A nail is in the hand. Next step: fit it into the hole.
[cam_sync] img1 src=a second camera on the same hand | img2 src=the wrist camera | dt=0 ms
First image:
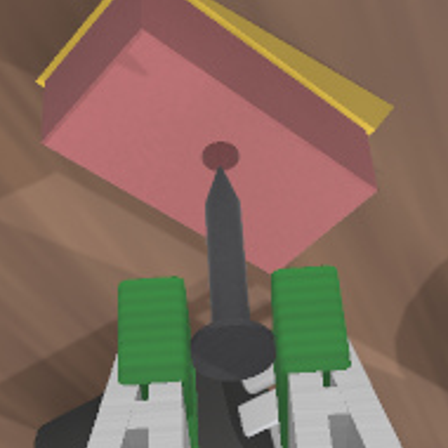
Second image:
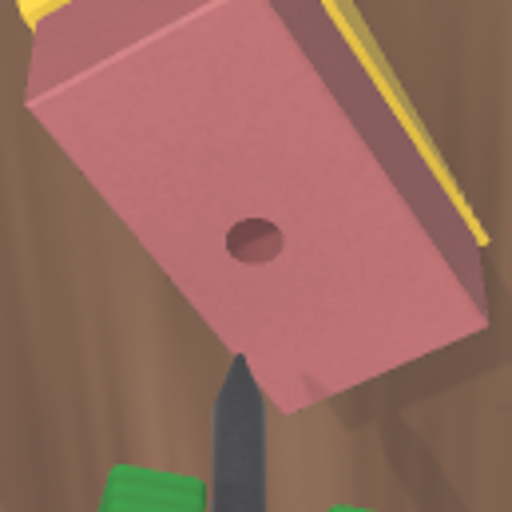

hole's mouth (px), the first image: [220, 156]
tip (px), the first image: [220, 168]
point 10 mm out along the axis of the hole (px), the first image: [224, 209]
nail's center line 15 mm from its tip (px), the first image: [226, 255]
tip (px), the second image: [239, 355]
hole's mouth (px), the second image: [254, 241]
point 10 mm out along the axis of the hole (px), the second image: [255, 316]
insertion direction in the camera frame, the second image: [-0.01, -0.72, 0.69]
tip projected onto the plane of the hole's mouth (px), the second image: [240, 290]
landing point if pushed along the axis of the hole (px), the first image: [216, 122]
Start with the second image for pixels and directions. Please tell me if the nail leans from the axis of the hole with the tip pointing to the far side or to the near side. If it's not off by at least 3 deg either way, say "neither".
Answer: neither
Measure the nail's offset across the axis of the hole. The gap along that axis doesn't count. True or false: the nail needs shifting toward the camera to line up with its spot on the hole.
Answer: True
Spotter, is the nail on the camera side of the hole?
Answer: No
